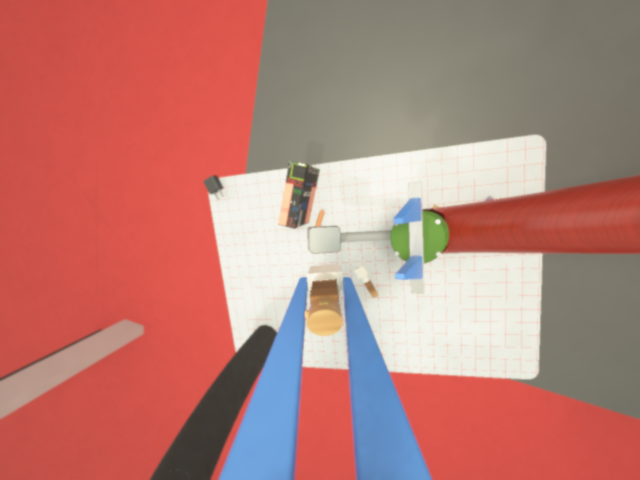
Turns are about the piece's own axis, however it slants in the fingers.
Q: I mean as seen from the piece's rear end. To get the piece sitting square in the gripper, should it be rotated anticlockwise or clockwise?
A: Clockwise
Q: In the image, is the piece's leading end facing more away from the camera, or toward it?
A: Away
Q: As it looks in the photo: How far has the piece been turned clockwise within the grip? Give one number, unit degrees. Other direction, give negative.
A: -5
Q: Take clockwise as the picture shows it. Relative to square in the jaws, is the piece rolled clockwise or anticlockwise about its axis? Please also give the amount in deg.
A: Anticlockwise, 5 degrees
